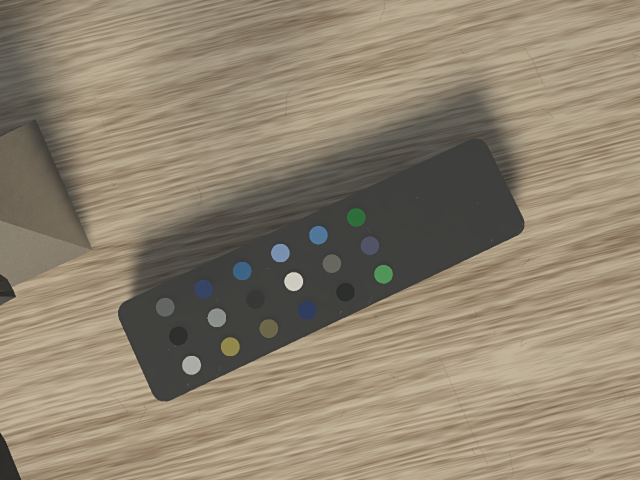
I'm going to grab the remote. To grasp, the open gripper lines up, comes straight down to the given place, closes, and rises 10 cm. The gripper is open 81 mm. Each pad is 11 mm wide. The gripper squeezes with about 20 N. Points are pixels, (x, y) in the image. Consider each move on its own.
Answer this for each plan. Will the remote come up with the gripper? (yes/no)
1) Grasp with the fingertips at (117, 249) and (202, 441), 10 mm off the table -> yes
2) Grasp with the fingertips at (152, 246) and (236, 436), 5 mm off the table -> yes
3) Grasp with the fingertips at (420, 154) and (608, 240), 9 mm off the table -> no
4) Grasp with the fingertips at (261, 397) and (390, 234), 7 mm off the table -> no
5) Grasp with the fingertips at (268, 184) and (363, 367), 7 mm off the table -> yes
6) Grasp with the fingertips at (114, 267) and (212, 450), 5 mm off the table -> yes
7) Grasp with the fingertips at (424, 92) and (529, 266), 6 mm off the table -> yes
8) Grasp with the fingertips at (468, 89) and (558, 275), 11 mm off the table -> no
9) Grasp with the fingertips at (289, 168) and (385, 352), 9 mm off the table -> yes
